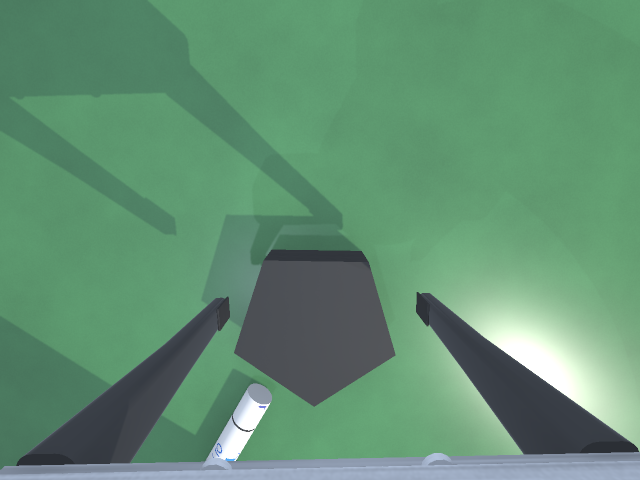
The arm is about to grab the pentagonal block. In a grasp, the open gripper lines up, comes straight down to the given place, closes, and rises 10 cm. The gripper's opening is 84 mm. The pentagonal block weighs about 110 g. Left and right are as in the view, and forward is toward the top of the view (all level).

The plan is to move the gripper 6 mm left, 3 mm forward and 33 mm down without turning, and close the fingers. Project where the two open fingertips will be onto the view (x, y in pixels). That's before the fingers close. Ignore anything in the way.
(235, 278) and (388, 275)

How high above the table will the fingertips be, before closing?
9 mm

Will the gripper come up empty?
No.
